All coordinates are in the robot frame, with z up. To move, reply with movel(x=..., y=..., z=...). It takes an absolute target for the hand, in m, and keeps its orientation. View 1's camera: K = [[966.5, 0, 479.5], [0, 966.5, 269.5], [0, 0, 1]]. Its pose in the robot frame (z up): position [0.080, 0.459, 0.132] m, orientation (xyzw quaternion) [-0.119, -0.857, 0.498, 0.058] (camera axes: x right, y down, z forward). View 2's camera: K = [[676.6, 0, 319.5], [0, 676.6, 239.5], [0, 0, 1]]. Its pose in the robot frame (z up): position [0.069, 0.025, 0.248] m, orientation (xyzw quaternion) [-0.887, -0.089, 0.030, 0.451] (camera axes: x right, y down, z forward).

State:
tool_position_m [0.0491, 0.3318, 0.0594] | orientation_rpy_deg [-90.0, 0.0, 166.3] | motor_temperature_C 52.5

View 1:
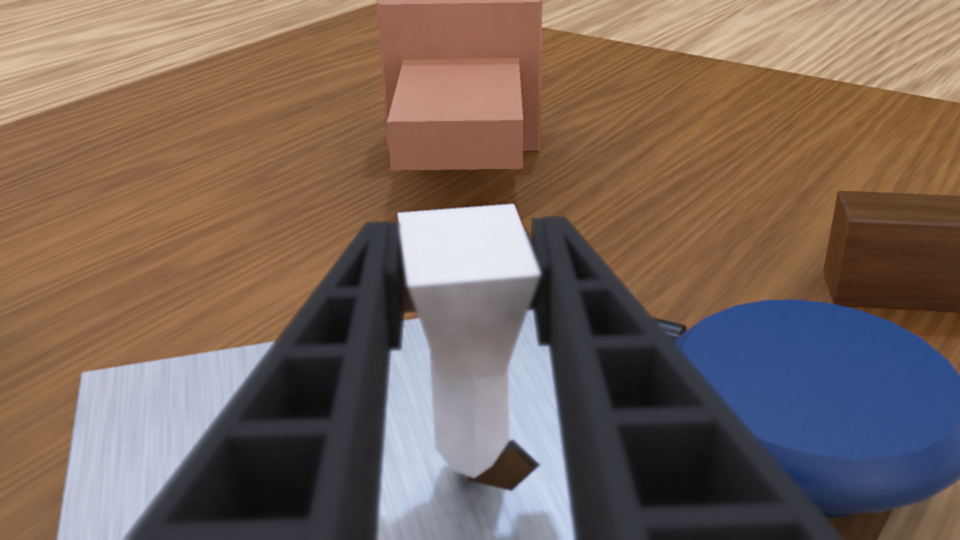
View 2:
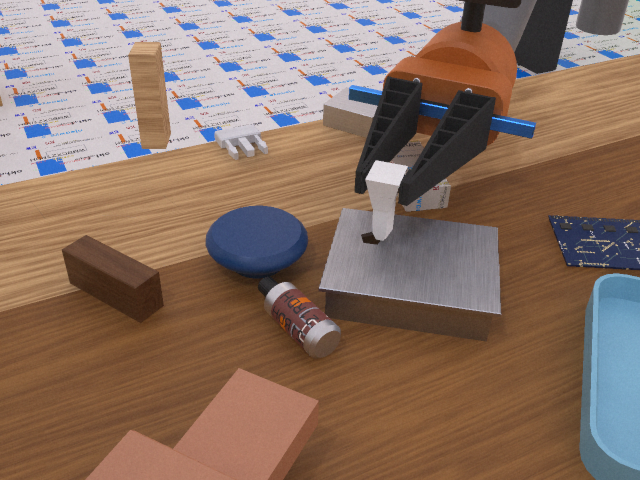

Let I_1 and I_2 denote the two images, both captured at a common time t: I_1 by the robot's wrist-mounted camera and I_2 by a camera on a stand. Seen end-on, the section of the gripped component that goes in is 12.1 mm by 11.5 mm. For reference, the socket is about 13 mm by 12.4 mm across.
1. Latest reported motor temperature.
52.5 C

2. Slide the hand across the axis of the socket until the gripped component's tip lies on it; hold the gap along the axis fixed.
movel(x=0.0441, y=0.3318, z=0.0594)
